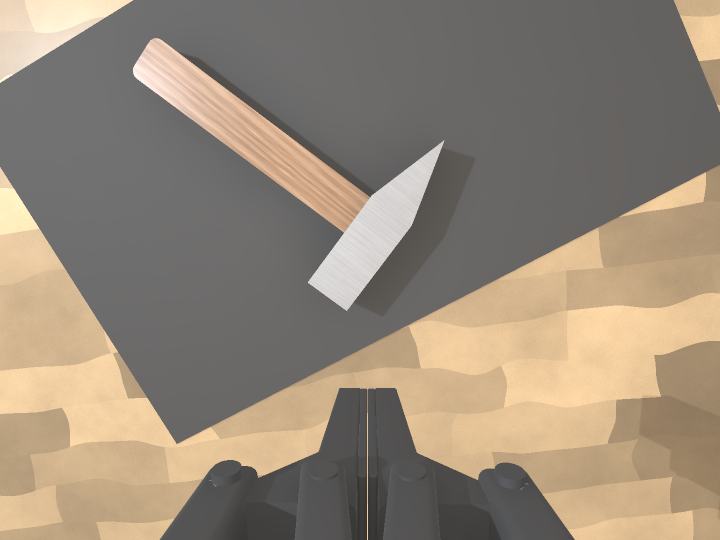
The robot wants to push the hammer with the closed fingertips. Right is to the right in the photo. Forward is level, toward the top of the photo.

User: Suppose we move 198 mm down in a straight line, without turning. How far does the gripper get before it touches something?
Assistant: About 167 mm
